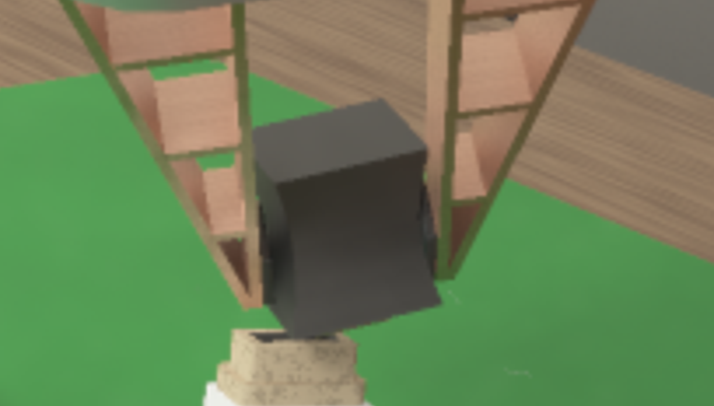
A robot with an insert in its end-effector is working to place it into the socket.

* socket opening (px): (295, 336)
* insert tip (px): (348, 322)
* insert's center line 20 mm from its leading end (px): (338, 219)
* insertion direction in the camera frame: [-0.07, 0.97, 0.23]
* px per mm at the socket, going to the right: 5.7
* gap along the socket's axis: 3.9 mm
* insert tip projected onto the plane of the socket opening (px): (346, 344)
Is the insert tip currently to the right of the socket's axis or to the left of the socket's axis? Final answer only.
right
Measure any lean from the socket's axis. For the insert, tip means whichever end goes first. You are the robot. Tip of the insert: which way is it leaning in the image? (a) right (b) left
a
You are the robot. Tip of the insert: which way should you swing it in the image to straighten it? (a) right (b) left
b
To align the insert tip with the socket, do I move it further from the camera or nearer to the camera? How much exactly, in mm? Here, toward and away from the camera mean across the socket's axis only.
Unclear from this view: probably between 2.0 mm nearer and 9.0 mm further. I'd look again from closer, or from another side.
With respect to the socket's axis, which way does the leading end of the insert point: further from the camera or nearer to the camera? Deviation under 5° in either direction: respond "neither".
further
